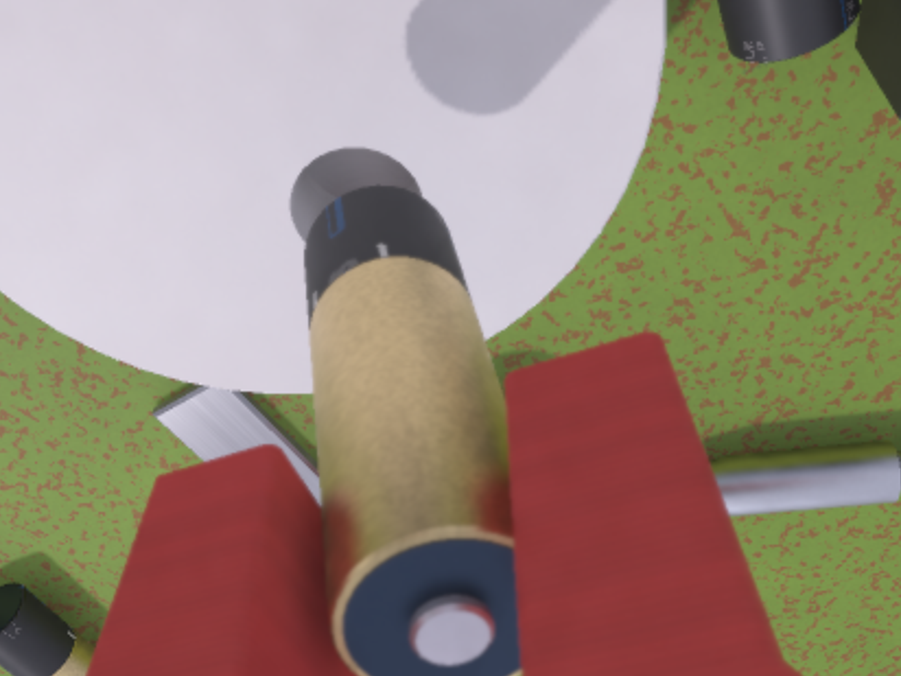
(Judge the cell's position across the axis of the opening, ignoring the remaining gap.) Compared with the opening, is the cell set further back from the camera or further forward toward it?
Further forward

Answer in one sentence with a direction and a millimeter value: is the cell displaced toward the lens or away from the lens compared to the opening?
It is displaced 6 mm toward the lens.

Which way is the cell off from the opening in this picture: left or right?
right

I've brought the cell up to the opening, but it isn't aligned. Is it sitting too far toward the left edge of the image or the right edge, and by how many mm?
The right edge, 3 mm

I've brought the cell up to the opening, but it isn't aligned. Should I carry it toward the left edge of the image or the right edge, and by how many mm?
The left edge, 3 mm

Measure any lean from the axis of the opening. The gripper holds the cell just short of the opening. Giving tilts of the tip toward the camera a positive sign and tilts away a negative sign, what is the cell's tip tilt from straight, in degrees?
-9°

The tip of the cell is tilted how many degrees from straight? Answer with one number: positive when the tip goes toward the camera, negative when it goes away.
-9°

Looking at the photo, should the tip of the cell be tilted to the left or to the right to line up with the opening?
To the right.

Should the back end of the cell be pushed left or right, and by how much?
Left, 7°

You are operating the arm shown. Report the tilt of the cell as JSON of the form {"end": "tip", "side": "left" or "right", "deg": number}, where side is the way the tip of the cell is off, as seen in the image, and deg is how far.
{"end": "tip", "side": "left", "deg": 7}
